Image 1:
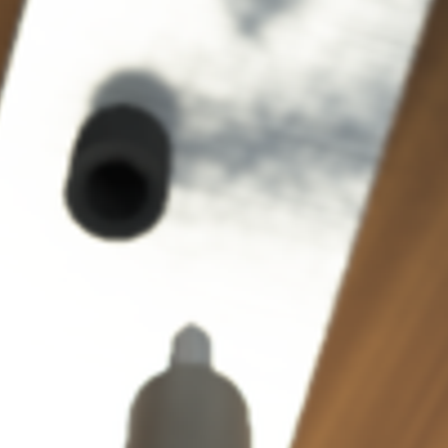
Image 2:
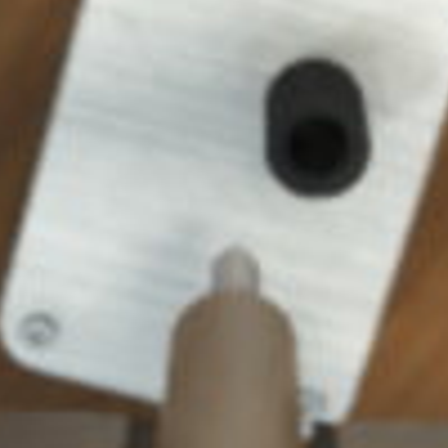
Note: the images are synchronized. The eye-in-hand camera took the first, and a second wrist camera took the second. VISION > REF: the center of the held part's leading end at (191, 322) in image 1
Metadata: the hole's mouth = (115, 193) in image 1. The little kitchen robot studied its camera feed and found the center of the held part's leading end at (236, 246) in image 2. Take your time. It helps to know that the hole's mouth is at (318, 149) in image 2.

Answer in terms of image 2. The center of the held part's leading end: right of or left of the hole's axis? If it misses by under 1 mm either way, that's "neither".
left
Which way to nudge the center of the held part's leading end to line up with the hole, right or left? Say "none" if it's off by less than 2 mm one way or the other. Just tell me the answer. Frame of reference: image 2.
right
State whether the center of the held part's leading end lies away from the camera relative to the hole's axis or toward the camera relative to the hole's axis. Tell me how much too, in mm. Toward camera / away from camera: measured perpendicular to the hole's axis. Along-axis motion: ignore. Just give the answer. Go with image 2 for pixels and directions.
toward, 2.2 mm
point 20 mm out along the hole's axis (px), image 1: (107, 248)
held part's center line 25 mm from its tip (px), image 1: (189, 423)
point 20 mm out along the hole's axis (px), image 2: (323, 208)
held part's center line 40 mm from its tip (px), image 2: (231, 426)
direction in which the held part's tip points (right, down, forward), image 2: [0.01, -0.28, 0.96]
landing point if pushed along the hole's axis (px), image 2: (239, 132)
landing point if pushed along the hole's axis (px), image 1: (194, 209)
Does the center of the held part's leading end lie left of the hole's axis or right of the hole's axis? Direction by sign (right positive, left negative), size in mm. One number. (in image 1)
8.7
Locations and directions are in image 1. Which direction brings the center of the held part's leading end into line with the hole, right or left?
left
